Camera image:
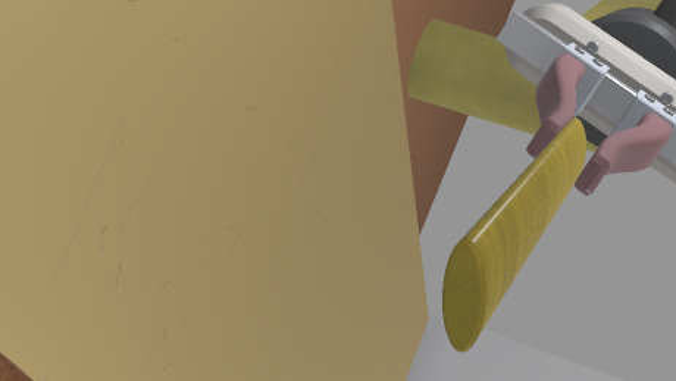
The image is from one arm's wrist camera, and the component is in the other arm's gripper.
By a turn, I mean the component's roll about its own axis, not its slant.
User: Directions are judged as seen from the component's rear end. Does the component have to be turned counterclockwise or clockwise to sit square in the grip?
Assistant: Counterclockwise
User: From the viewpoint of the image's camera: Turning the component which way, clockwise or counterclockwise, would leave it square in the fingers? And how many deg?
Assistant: Clockwise, 30 deg
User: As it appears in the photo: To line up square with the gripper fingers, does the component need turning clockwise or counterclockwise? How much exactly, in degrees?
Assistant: Clockwise, 30 deg
